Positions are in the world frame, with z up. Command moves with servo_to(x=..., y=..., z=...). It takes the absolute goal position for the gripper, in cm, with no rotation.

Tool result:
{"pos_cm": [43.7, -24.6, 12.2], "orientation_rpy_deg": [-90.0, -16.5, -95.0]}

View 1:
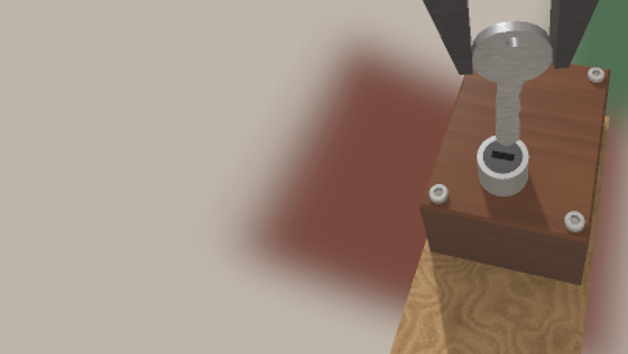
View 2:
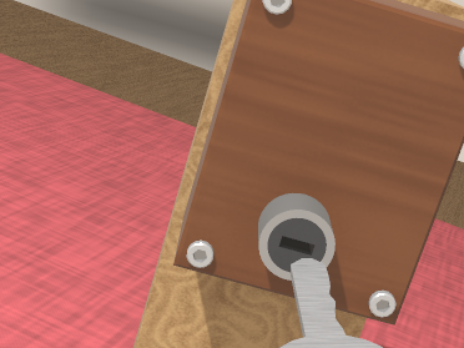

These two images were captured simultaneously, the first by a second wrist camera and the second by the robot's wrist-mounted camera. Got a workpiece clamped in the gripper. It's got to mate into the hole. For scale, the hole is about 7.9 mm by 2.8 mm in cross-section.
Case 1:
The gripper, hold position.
servo_to(x=43.7, y=-24.6, z=12.2)
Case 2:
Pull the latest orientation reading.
[-90.0, -16.5, -95.0]
